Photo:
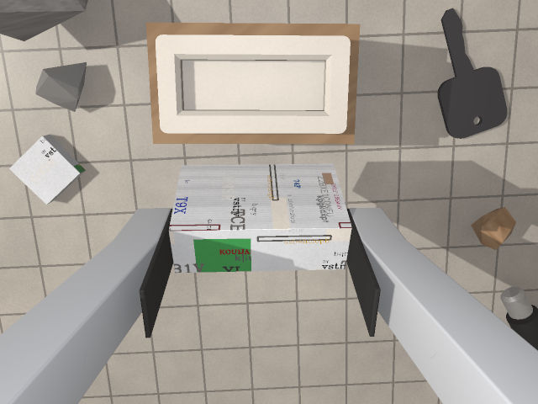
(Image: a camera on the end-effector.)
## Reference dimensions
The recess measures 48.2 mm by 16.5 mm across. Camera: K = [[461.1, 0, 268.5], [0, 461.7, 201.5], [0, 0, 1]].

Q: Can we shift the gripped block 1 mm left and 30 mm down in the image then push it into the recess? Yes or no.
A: No. That move goes the wrong way. Swing the gripped block's tail end 23 deg up in the image, pivoting on its leading end. Move the gripped block 1 mm left and 30 mm up in the image. Then push it straight in.

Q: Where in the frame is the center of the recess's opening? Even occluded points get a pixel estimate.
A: (253, 85)

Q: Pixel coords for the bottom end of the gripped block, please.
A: (257, 184)

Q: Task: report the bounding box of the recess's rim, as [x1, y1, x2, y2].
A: [179, 59, 326, 111]

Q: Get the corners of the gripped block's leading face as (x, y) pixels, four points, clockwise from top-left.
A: (181, 165), (333, 163), (328, 202), (185, 204)

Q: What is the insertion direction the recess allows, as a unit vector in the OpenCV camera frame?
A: [-0.02, -0.25, 0.97]

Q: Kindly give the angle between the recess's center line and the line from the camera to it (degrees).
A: 1 deg

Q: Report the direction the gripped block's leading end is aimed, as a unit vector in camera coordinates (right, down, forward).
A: [-0.05, -0.61, 0.79]

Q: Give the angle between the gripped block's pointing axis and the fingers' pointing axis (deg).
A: 12 deg

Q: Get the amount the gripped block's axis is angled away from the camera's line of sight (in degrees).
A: 35 deg

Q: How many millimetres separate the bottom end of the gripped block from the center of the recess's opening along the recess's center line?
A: Can't tell exactly when looking along the axis: roughly 3 to 20 mm. A look from the side would help.

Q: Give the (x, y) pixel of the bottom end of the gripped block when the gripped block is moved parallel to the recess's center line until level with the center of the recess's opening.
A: (258, 176)
